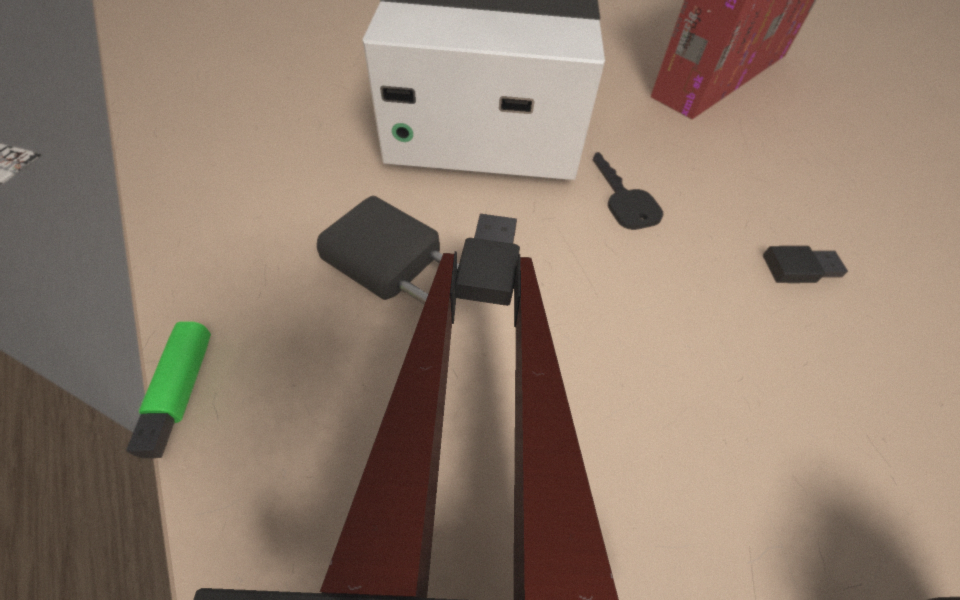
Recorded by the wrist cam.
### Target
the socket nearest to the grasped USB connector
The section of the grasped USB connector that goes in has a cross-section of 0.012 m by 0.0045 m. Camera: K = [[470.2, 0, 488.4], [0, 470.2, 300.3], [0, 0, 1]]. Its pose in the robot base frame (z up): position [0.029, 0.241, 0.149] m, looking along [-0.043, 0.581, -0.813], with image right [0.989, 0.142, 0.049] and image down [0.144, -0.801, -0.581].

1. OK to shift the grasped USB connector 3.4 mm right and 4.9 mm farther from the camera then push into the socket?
No. Swing the grasped USB connector's tail end 5° right, pivoting on its tip. Then make that move, and guide it straight in.
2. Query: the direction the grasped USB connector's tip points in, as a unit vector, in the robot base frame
[0.01, 1.00, 0.00]
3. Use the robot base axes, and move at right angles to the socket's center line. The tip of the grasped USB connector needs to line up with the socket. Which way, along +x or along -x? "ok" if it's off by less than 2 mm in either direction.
+x
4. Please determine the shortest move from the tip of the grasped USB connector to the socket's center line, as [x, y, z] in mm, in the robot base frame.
[3.5, 0.2, -4.8]
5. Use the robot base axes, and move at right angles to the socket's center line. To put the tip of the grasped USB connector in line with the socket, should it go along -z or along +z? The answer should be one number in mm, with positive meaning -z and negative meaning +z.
4.8
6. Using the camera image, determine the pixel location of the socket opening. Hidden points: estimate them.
[516, 105]
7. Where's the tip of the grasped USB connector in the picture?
[498, 220]
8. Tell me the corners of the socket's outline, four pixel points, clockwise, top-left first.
[501, 98], [532, 100], [530, 112], [500, 109]
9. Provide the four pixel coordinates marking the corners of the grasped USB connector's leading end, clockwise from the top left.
[479, 212], [517, 217], [516, 227], [479, 222]
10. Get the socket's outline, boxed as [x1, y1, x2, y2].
[500, 98, 532, 112]
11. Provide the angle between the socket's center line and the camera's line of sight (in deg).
32
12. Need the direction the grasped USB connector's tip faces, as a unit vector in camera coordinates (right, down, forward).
[0.16, -0.80, 0.58]
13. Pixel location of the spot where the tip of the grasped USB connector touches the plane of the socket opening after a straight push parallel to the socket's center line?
[509, 93]
